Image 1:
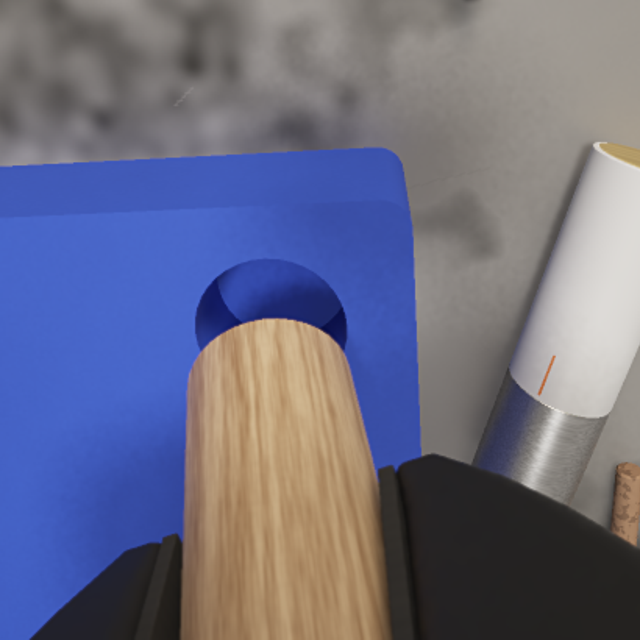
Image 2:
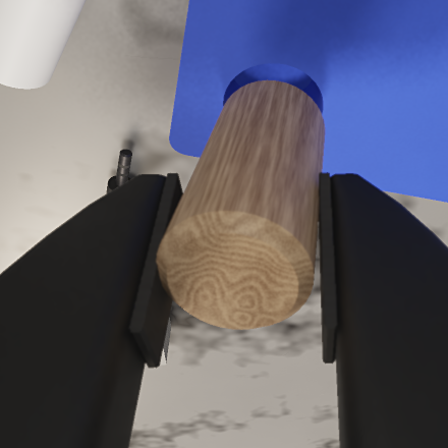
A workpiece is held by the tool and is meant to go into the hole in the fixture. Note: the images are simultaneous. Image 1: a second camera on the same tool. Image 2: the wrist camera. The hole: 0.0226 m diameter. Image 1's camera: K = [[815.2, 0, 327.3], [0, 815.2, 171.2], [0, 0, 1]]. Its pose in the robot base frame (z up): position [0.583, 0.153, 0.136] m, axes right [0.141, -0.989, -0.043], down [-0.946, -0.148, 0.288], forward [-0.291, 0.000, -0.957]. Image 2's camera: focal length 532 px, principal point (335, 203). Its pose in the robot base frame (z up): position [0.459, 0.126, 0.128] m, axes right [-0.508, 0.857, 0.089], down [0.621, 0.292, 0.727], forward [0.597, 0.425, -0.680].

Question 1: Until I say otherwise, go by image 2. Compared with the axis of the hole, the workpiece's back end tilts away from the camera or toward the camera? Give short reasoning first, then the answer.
Tip at (273, 126)
30 mm back along its center line: (252, 208)
If it were straight, that would be at (275, 235)
The difference has a component of 23.9 px toward the camera
At about 3.92 px/mm, that's 23.9 / 3.92 = 6.1 mm
Its back end leans asin(6.1 / 30) = 12° that way, so its tip points away from the camera
=> toward
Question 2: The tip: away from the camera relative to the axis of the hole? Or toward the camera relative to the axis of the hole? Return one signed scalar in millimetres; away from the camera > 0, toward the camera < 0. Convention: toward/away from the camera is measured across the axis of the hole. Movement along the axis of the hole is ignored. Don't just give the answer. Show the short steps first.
Image 2: tip at (273, 126), hole at (273, 106)
Image 1: tip at (268, 376), hole at (270, 329)
Let g be the gap along the axis, d the offset away from image 2's camera, and s the offset to the right in image 2
s ≈ -0.1 mm
In image 2 it looks 4.0 mm out along the axis: 0.59 g + 0.8 d = 4.0
In image 1 it looks 6.2 mm out along the axis: 0.48 g - 0.75 d + 0.46 s = 6.2
Solving: g = 9.7 mm, d = -2.1 mm
=> -2.1
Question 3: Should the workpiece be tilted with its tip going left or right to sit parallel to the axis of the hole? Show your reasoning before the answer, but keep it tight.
Tip at (273, 126)
30 mm back along its center line: (252, 208)
If it were straight, that would be at (275, 235)
The difference has a component of 21.7 px left
At about 5.98 px/mm, that's 21.7 / 5.98 = 3.6 mm
Its back end leans asin(3.6 / 30) = 7° that way, so its tip points right
=> left
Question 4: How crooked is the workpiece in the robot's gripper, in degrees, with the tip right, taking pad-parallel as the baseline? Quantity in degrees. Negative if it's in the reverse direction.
4
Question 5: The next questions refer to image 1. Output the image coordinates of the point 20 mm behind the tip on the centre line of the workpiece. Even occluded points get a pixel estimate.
(281, 490)
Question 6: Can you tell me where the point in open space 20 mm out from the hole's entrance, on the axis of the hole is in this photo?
(253, 406)
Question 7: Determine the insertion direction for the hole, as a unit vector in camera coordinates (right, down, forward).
[0.04, -0.29, 0.96]
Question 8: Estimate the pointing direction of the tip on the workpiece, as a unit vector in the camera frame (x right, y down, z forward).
[-0.14, -0.43, 0.89]
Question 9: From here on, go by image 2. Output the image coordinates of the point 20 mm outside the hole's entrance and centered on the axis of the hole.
(274, 167)
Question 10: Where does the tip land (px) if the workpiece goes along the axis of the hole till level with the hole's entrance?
(273, 99)
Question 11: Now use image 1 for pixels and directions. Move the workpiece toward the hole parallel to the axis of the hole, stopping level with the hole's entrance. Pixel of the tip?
(276, 342)
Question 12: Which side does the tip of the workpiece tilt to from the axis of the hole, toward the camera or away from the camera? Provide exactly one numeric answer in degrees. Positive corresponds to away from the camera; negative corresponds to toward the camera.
-7
